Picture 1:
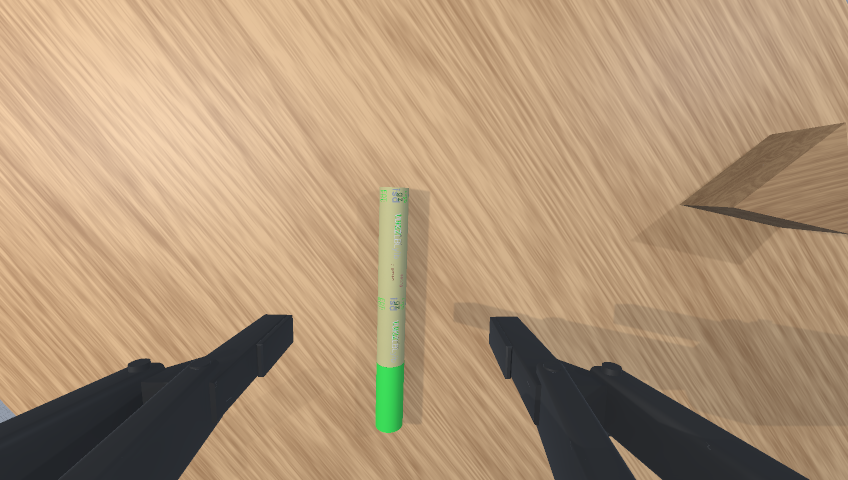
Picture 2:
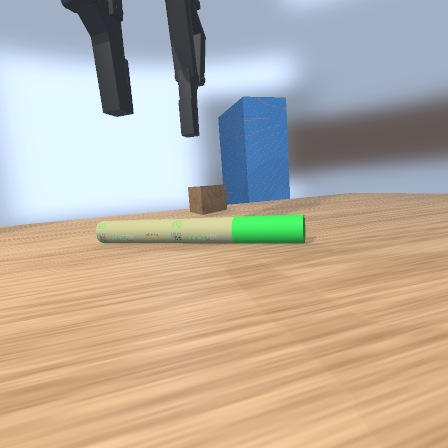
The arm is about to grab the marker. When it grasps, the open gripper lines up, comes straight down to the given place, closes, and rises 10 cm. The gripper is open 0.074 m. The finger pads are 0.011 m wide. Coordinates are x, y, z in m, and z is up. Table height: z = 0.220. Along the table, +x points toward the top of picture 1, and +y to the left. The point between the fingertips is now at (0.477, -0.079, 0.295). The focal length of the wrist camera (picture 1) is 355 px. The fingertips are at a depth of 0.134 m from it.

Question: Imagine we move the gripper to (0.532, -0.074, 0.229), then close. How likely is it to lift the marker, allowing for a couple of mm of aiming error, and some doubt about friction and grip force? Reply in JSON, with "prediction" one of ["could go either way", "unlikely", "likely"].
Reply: {"prediction": "could go either way"}

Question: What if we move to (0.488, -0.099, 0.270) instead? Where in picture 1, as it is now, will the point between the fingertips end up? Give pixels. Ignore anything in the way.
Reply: (440, 284)

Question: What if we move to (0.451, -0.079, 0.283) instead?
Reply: (394, 378)
